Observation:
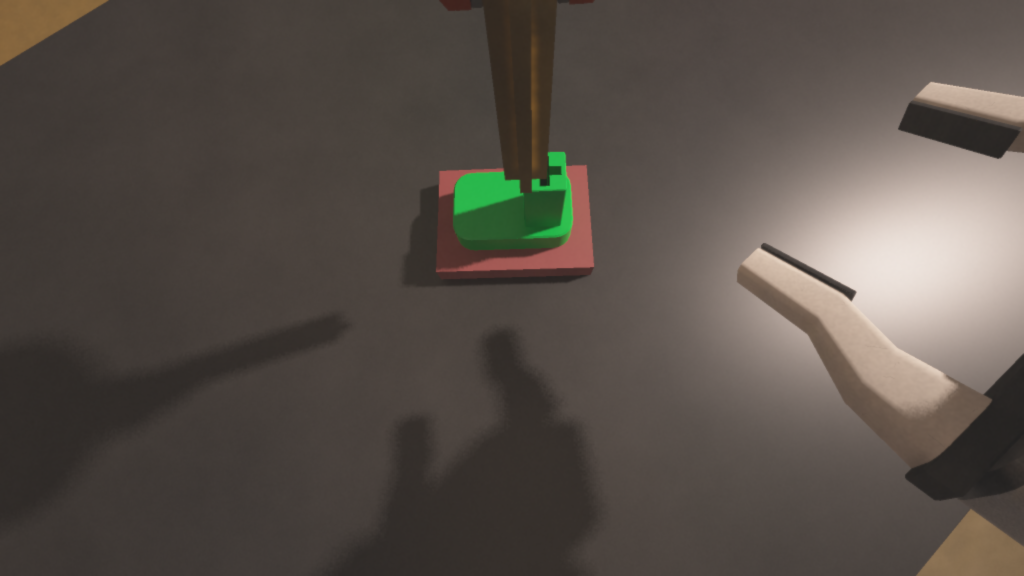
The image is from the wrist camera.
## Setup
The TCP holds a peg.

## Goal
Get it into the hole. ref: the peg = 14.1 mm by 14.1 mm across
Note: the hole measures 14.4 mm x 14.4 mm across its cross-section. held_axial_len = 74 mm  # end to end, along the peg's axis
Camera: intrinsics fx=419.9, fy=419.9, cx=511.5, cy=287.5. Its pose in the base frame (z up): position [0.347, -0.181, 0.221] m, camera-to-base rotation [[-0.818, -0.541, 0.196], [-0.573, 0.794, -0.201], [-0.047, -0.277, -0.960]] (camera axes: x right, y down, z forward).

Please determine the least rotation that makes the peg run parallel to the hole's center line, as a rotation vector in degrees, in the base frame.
[0, 0, 0]

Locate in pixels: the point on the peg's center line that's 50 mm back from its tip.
(521, 57)

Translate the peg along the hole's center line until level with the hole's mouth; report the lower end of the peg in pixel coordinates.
(526, 214)

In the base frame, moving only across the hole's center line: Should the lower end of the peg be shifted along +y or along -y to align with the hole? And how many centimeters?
-y, 2.05 cm

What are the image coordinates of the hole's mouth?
(544, 170)

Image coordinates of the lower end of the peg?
(525, 175)

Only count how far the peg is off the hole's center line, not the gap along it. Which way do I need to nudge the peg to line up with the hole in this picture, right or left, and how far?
Right, 7.0 mm

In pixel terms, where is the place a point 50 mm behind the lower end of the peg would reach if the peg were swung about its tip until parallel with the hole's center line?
(522, 57)

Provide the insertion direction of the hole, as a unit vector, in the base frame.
[0.00, 0.00, -1.00]

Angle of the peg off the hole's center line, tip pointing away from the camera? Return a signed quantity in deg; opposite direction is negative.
0

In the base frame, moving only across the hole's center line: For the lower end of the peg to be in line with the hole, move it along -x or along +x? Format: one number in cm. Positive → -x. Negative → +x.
-0.51

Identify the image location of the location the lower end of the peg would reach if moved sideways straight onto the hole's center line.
(546, 125)

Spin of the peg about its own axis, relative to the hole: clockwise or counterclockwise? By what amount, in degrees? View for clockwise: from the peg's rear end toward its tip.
0°

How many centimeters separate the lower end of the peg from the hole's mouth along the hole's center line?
2.96 cm

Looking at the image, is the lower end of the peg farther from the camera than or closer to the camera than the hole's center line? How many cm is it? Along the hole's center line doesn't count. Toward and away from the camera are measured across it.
Closer, 1.99 cm

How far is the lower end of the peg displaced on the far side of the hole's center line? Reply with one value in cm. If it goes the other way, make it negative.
-1.99

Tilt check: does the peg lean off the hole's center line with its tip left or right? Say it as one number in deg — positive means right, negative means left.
0

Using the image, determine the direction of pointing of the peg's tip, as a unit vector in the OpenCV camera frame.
[0.05, 0.28, 0.96]

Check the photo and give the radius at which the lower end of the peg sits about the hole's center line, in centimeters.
2.11 cm
